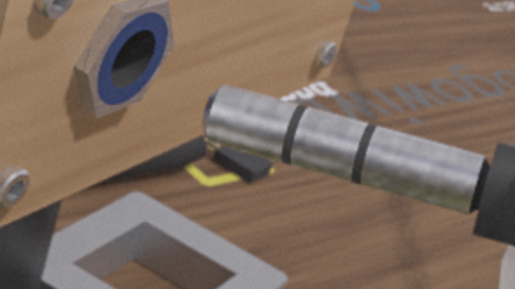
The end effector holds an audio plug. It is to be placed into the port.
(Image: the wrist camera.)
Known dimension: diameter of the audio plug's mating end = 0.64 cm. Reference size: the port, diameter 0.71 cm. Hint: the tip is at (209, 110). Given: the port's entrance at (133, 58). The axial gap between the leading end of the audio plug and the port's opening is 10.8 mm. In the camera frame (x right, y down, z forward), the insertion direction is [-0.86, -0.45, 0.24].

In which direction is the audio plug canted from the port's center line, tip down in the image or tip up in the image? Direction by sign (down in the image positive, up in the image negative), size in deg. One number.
14
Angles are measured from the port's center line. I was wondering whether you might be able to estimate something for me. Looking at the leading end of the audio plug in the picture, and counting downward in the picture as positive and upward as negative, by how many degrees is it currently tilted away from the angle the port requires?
+14°
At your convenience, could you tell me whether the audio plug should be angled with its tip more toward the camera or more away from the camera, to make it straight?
Away
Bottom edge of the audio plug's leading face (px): (203, 131)
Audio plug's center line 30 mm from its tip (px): (485, 188)
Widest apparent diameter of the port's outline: 66 px
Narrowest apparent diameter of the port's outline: 33 px
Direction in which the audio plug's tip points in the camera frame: [-0.96, -0.27, 0.05]
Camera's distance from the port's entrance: 13.4 cm
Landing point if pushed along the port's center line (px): (128, 65)
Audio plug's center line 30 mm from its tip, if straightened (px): (453, 249)
